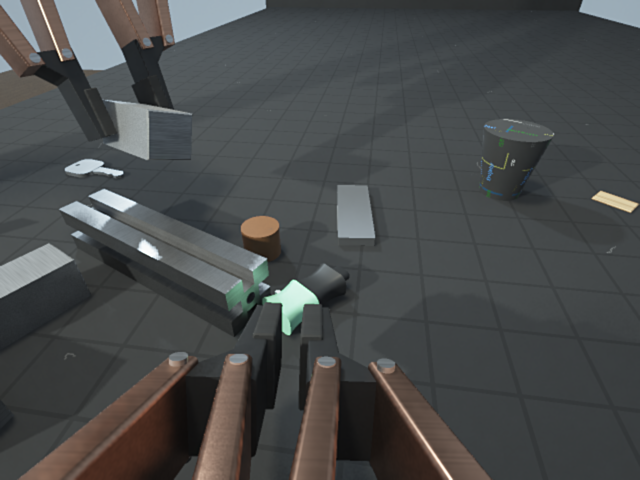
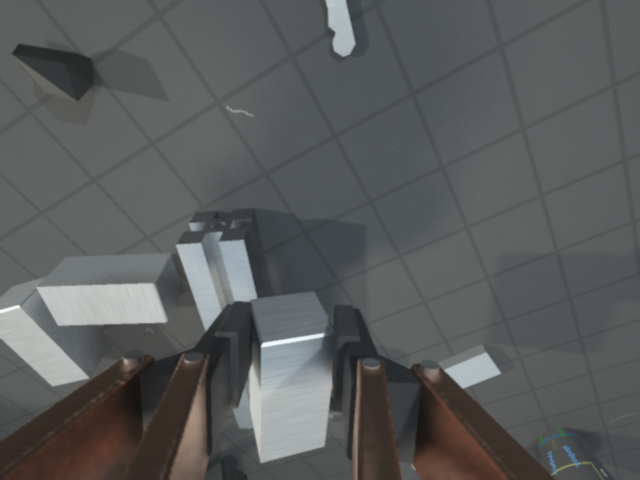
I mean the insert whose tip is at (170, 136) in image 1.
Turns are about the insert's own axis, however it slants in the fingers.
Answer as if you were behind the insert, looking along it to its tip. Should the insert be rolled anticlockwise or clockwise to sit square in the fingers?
Clockwise
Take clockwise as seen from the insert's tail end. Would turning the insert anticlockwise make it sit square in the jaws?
No
